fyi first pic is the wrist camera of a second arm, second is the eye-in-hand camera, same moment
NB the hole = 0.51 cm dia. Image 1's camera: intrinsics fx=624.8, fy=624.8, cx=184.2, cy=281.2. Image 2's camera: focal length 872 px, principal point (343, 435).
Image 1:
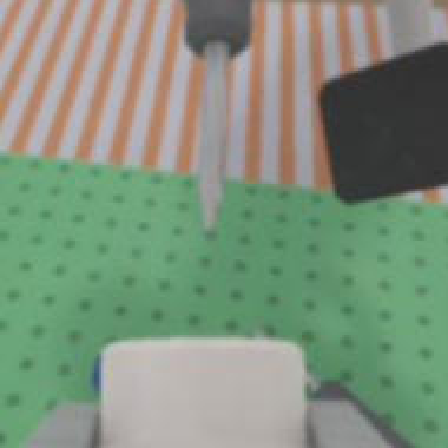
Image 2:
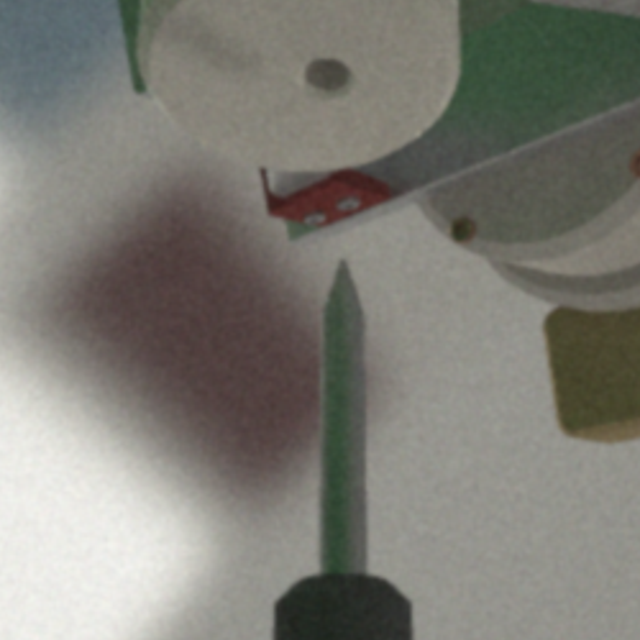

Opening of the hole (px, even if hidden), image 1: (218, 344)
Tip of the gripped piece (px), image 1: (208, 230)
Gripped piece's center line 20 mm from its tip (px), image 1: (213, 124)
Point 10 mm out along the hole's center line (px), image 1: (218, 289)
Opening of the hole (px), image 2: (327, 79)
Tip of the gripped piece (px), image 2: (343, 260)
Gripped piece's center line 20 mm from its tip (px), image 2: (343, 431)
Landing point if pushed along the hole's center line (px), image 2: (343, 109)
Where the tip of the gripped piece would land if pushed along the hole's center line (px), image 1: (209, 343)
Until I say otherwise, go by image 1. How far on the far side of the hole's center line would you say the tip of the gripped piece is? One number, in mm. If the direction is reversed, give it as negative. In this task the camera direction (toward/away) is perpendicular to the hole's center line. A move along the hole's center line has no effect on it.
-5
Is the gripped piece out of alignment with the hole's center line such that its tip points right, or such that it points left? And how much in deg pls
3 deg left
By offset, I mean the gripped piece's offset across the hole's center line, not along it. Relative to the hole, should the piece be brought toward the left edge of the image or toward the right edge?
It should be brought toward the right edge.
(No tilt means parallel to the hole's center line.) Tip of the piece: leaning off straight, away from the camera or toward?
Toward
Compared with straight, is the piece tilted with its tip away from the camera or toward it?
It's tilted with its tip toward the camera.
